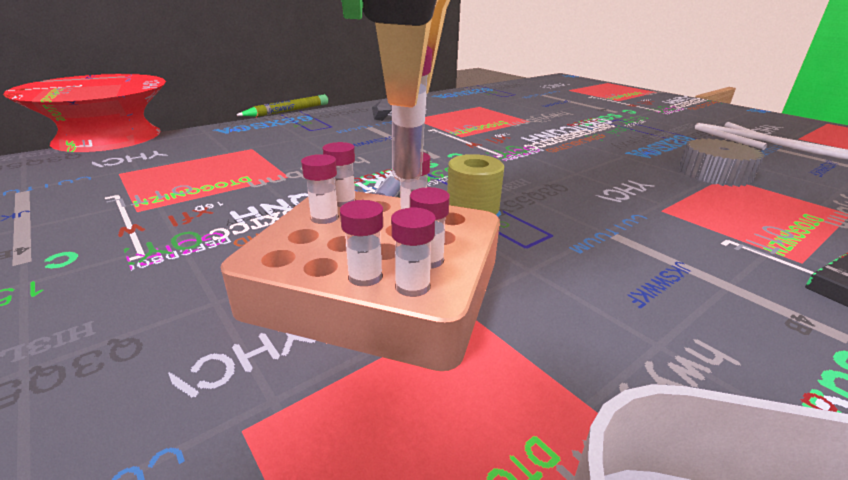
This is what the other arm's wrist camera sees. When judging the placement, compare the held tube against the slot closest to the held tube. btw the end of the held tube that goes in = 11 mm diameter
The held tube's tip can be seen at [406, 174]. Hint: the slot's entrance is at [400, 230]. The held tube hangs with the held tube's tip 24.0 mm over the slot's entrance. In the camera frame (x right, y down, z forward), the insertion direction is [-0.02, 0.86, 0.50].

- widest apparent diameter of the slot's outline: 29 px
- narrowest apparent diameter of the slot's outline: 14 px
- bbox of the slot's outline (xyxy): [385, 223, 414, 237]
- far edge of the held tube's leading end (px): [406, 167]
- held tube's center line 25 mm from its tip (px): [408, 111]
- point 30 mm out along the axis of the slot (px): [399, 158]
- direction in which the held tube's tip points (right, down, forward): [-0.05, 0.75, 0.66]
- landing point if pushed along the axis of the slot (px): [406, 231]
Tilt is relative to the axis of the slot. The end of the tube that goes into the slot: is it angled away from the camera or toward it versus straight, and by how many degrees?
Away from the camera, 11°
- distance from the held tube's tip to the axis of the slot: 2.8 mm
